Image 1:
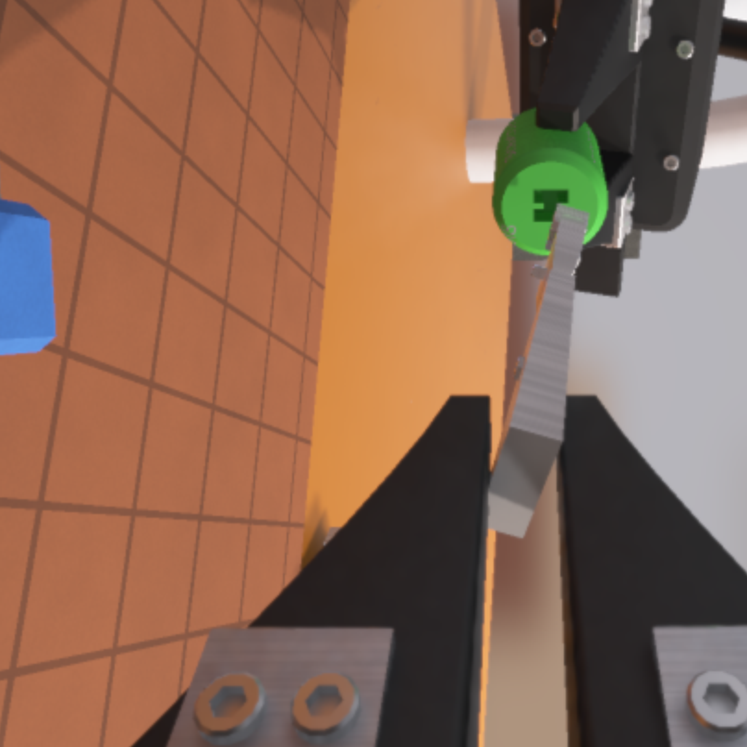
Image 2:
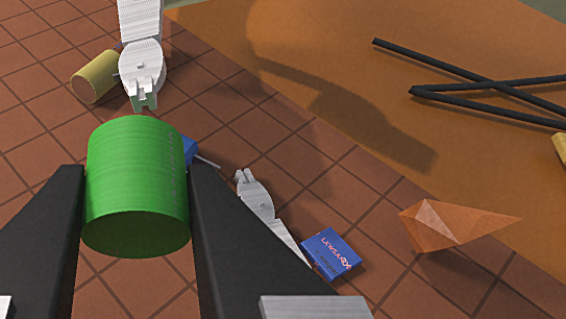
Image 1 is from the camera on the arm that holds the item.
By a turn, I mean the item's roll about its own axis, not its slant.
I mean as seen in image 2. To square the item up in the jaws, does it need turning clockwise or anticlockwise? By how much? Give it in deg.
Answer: Clockwise, 15 deg
